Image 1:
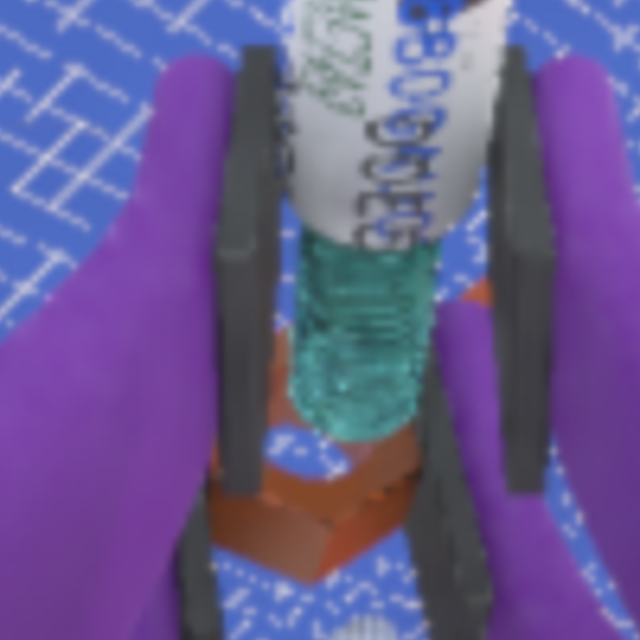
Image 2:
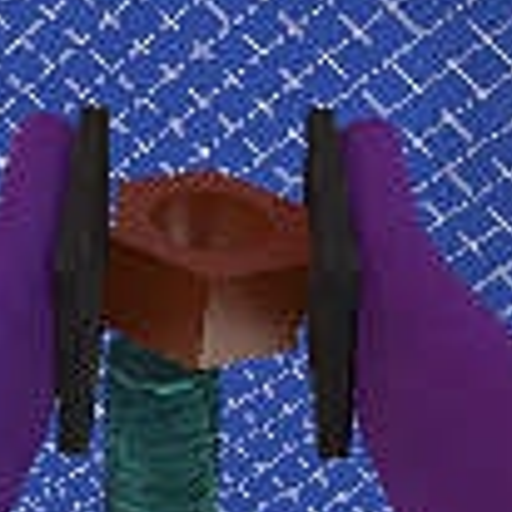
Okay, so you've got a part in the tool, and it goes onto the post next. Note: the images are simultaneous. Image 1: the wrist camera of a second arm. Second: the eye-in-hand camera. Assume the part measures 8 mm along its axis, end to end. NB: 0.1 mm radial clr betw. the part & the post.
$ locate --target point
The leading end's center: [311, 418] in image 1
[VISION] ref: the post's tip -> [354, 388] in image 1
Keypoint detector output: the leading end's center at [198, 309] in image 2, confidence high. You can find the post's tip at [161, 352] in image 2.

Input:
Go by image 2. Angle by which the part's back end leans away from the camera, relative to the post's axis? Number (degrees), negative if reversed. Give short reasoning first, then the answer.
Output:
If it were straight, the part would be seen about 58° from end-on
It's seen about 58° from end-on
Its back end leans 58 - 58 = 0°
So: 0
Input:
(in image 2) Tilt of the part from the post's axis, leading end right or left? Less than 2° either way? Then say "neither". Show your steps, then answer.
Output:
Leading end at [198, 309]
10 mm back along its center line: [215, 204]
If it were straight, that would be at [199, 202]
The difference has a component of 16.6 px right
At about 12.47 px/mm, that's 16.6 / 12.47 = 1.3 mm
Its back end leans asin(1.3 / 10) = 7° that way, so its leading end points left
So: left
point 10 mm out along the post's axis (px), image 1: [346, 462]
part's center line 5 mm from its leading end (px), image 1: [300, 456]
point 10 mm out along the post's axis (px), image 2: [161, 247]
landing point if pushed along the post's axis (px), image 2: [197, 350]
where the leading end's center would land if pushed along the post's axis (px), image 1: [314, 388]
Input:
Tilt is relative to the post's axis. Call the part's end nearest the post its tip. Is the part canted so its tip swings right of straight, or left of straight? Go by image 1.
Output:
Right
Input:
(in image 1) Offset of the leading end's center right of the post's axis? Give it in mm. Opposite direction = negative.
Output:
-3.0
